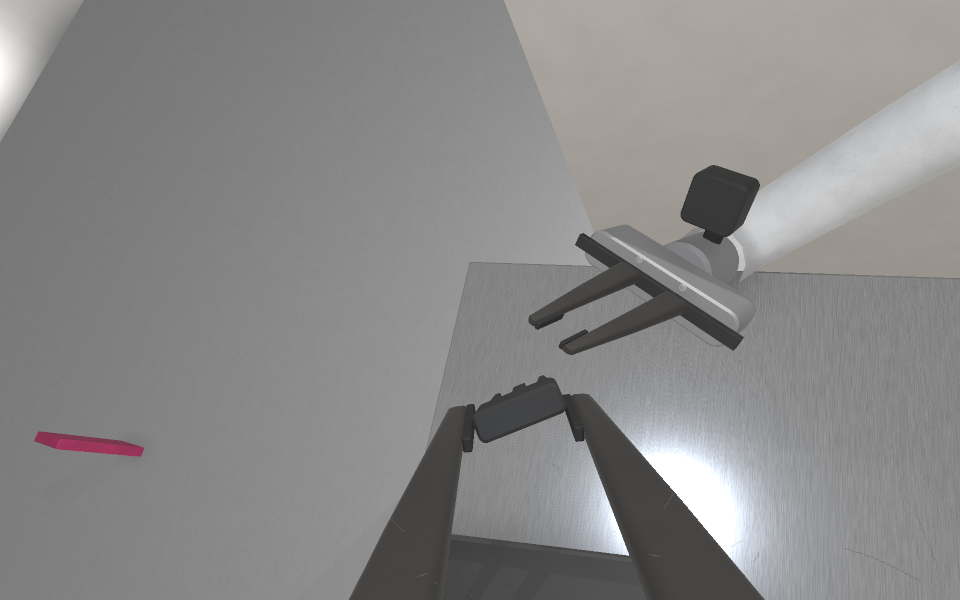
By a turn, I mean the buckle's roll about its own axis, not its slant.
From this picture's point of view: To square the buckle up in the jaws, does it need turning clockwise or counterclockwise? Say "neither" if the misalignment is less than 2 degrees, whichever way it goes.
Clockwise
